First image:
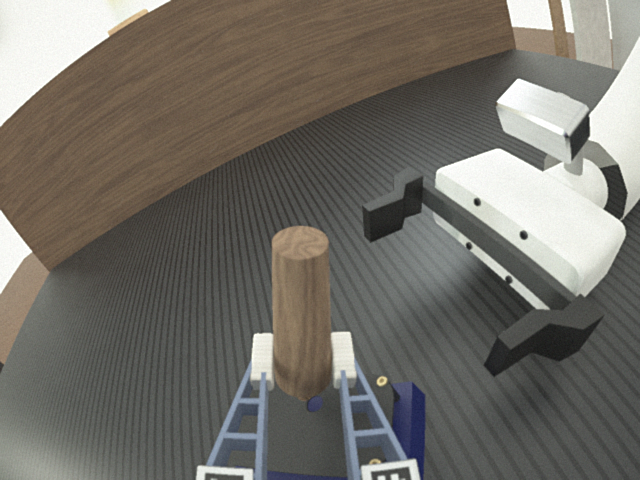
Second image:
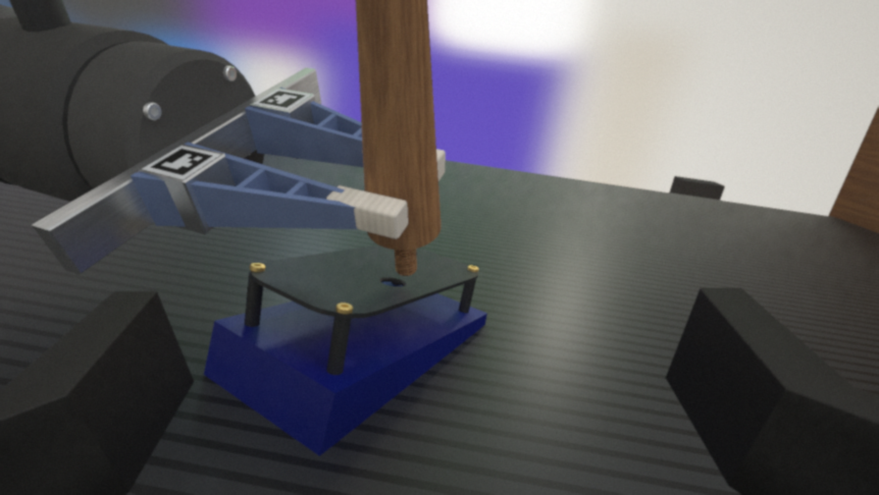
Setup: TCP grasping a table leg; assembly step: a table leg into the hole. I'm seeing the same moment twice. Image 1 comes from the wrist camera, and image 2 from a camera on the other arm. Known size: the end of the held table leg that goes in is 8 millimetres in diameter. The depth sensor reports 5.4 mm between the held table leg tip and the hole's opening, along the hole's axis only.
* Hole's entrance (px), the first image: [314, 403]
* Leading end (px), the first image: [304, 394]
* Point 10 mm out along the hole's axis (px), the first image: [303, 394]
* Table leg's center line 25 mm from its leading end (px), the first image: [303, 366]
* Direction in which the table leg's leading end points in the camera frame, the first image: [-0.02, 0.81, 0.59]
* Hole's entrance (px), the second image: [393, 281]
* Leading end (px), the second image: [406, 269]
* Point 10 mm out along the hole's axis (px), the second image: [397, 255]
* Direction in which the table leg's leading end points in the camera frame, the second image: [-0.01, 0.74, 0.67]
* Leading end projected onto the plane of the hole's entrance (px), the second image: [403, 282]
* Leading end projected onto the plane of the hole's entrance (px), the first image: [309, 398]
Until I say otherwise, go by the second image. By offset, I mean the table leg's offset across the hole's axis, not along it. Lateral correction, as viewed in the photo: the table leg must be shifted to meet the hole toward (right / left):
Left
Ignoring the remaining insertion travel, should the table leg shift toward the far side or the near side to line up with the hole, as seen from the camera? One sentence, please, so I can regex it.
It should shift toward the near side.
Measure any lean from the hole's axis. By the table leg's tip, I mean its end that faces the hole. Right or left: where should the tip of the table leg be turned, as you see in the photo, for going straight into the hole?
left
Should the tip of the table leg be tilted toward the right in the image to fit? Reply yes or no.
no
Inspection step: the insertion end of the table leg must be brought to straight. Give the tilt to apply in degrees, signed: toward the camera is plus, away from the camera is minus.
27°
